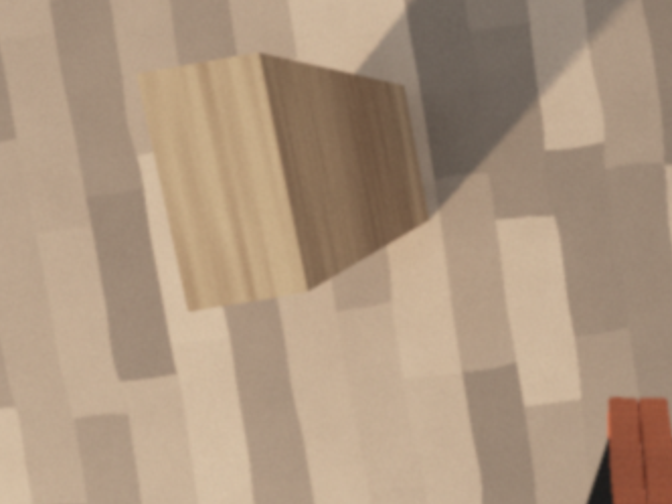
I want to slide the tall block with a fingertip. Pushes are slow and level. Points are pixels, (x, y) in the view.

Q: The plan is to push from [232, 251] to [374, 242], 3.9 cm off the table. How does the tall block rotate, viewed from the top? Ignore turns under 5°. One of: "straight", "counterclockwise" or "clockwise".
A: counterclockwise
